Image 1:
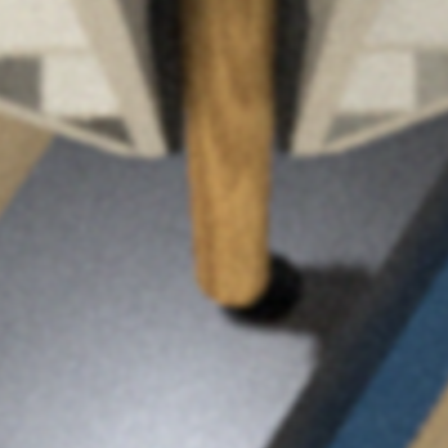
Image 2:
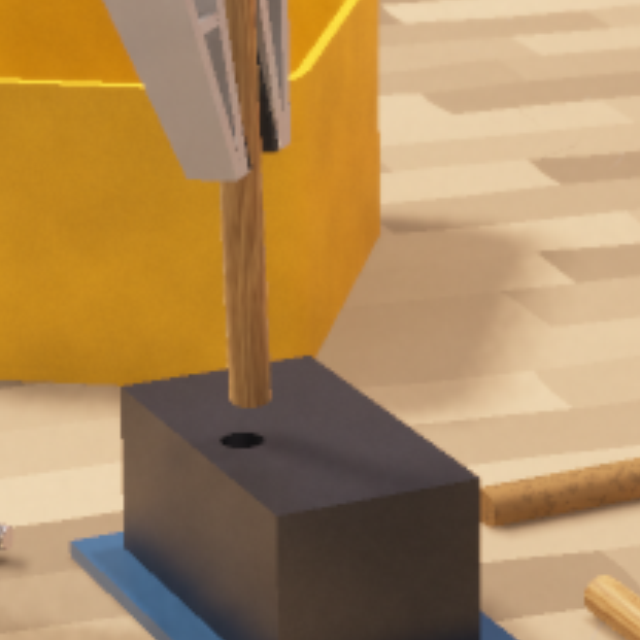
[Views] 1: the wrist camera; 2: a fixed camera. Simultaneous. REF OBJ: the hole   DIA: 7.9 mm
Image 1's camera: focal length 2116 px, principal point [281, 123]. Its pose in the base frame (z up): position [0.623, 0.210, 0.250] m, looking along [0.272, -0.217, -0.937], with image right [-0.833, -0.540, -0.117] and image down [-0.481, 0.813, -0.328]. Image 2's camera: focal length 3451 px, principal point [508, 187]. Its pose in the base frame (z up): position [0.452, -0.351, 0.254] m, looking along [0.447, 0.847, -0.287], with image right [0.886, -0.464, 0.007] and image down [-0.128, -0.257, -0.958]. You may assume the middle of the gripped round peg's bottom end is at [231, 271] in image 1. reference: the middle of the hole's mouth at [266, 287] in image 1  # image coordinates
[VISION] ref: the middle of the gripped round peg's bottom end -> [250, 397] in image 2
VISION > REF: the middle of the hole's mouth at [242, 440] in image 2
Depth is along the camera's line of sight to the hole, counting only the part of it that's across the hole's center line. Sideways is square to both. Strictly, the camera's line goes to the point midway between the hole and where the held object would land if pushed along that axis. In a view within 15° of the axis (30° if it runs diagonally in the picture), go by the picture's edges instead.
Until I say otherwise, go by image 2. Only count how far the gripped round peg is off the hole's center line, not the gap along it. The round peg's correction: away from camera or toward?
Toward the camera.
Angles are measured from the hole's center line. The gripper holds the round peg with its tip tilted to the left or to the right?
The tip is tilted to the right.
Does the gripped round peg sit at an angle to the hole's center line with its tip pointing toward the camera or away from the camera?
Away
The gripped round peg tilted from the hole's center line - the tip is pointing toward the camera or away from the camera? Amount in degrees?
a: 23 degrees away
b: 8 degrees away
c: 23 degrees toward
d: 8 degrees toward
b
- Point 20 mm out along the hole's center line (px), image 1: [240, 234]
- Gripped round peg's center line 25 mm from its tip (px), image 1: [230, 183]
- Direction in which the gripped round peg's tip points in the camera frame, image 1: [-0.02, 0.39, 0.92]
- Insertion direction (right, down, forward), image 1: [0.12, 0.33, 0.94]
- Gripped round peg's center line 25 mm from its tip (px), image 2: [244, 271]
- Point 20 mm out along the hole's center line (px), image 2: [240, 333]
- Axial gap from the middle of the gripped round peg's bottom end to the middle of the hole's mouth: 7.1 mm
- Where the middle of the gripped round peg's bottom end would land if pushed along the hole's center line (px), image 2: [251, 435]
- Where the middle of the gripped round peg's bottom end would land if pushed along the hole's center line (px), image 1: [240, 288]
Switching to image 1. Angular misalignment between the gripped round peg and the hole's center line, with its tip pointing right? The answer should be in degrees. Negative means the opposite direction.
-8
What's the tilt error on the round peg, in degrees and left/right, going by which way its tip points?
8° left
